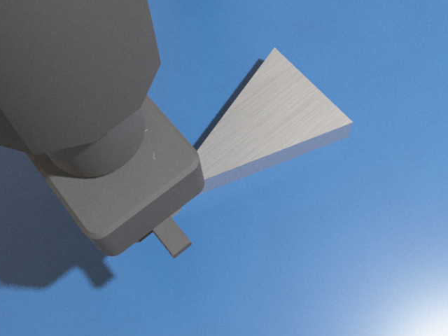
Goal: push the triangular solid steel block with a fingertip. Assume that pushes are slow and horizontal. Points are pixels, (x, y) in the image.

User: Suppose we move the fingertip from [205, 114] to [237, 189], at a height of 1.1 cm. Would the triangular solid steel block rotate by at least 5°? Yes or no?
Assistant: Yes
